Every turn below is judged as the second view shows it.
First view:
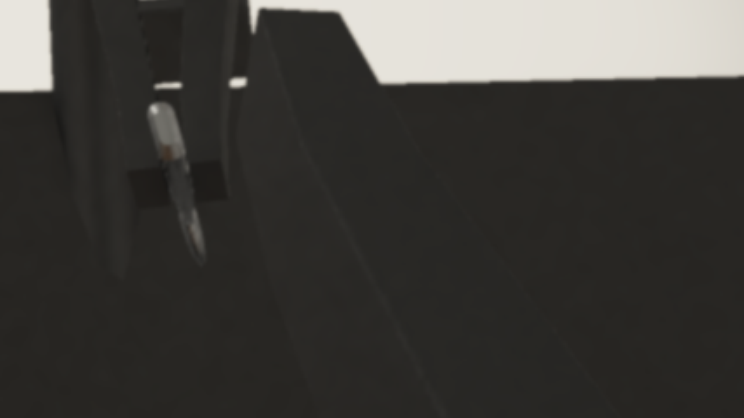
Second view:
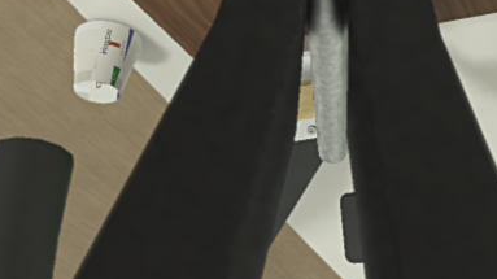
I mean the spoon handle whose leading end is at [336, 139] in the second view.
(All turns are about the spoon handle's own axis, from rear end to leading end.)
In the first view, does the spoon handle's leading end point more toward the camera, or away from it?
Toward

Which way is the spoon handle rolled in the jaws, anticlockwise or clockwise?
Clockwise

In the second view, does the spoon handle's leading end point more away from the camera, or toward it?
Away
